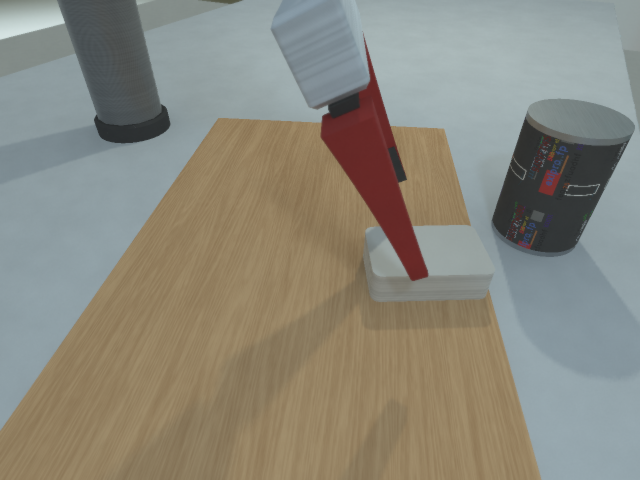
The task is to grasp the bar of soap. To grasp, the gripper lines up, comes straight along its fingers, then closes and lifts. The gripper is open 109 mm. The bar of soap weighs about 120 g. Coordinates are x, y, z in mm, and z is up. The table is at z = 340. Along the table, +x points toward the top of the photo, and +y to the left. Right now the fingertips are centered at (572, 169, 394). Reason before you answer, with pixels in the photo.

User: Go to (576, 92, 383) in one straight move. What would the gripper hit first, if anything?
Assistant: Path of the gripper's tip: (408, 221) to (506, 229)
Height above the table: 54 mm to 43 mm
Nothing is in the way.
Answer: Nothing
